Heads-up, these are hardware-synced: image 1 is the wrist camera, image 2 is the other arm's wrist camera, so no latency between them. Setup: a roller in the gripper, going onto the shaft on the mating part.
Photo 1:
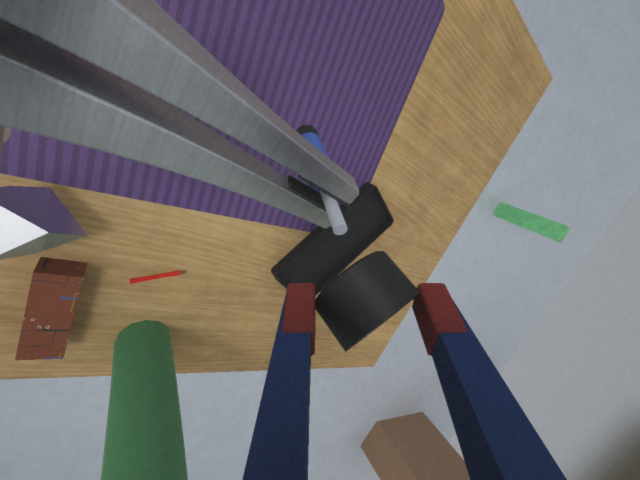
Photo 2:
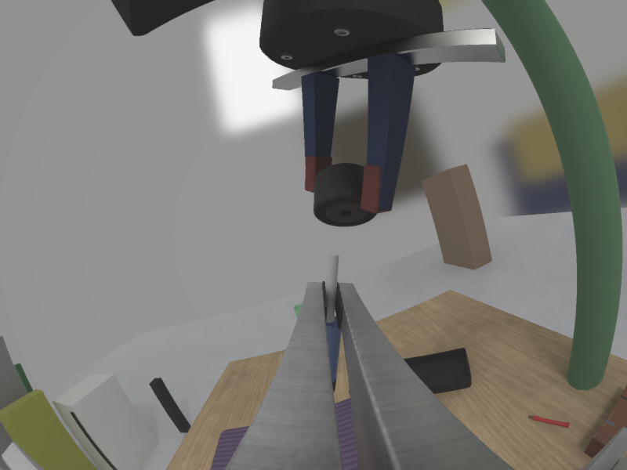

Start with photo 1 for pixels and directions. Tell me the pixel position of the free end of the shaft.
(340, 229)
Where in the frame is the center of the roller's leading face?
(348, 278)
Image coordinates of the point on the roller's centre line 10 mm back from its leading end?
(369, 305)
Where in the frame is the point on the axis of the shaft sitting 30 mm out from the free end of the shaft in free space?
(367, 302)
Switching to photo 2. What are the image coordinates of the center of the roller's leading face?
(346, 213)
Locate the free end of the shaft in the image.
(333, 254)
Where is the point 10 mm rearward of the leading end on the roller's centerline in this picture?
(345, 193)
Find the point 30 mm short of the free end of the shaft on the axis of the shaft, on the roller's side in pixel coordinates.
(336, 182)
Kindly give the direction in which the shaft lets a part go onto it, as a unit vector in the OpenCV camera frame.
[-0.04, 0.99, 0.14]
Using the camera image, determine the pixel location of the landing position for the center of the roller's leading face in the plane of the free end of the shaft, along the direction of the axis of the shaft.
(343, 254)
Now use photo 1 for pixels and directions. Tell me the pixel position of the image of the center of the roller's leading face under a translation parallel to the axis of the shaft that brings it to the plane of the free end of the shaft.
(335, 240)
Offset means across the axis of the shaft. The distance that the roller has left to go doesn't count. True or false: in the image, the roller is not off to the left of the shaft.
False
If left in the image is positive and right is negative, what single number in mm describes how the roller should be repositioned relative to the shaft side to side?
-3 mm
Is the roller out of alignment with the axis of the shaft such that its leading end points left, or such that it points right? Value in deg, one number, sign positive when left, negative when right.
19
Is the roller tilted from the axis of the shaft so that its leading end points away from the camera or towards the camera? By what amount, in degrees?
26 degrees towards
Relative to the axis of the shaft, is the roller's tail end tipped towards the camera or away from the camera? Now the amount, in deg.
26 degrees away
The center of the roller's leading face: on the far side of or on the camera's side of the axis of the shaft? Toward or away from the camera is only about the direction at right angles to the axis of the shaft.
far side
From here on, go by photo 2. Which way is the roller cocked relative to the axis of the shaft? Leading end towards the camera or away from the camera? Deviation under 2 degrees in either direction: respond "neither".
towards
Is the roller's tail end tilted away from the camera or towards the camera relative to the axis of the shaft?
away
